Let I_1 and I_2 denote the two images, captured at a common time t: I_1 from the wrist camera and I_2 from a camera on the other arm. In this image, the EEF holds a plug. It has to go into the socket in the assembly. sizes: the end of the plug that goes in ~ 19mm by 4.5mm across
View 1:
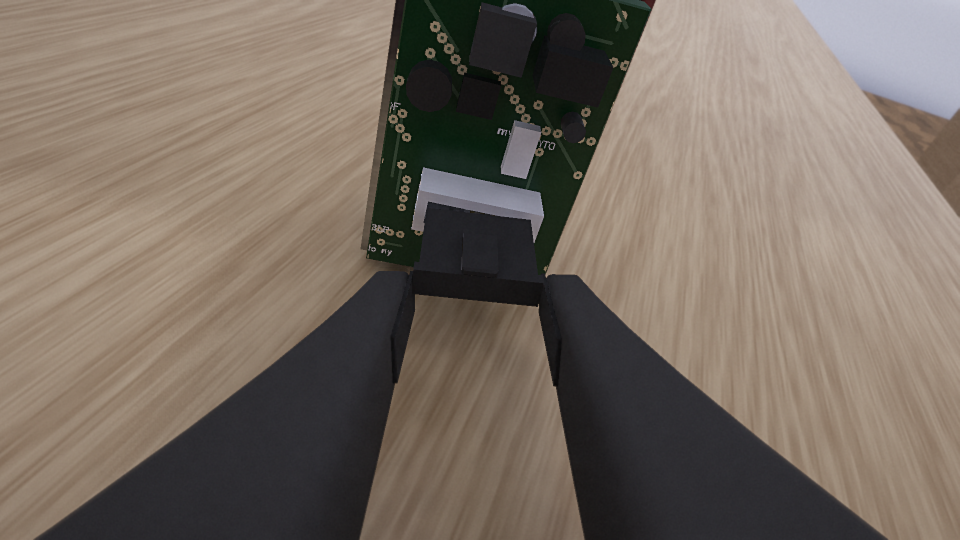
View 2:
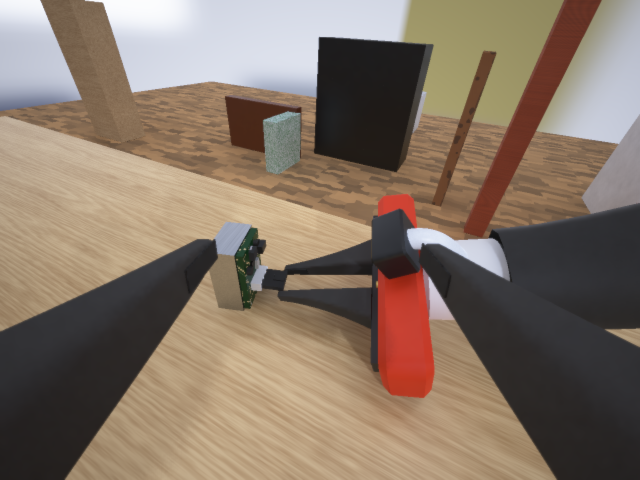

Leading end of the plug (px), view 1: (477, 223)
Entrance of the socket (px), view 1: (477, 222)
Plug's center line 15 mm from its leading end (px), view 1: (477, 274)
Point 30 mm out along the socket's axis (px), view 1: (476, 338)
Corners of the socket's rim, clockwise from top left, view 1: (428, 201), (531, 222), (523, 243), (423, 223)
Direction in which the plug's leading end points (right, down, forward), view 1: [0.00, -0.62, 0.79]
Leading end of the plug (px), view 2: (264, 278)
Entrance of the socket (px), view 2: (264, 278)
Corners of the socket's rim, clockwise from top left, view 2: (267, 269), (267, 272), (261, 288), (261, 284)
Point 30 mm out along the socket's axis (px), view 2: (297, 282)
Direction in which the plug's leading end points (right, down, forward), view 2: [-0.99, -0.11, 0.06]
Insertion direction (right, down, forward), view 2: [-0.99, -0.11, 0.06]
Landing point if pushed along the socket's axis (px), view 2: (264, 278)
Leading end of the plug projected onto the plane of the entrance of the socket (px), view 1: (477, 222)
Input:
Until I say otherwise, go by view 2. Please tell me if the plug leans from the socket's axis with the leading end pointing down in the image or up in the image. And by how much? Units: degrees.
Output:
0°
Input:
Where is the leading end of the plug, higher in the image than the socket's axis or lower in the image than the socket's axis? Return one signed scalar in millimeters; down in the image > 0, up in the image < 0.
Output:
-0.1
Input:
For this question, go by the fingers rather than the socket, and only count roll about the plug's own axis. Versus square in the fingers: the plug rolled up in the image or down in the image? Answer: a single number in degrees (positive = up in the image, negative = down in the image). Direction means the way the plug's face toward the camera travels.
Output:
7
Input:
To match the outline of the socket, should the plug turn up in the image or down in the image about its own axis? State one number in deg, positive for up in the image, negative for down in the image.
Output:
6
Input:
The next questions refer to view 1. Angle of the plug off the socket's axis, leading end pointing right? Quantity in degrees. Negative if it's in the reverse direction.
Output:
0
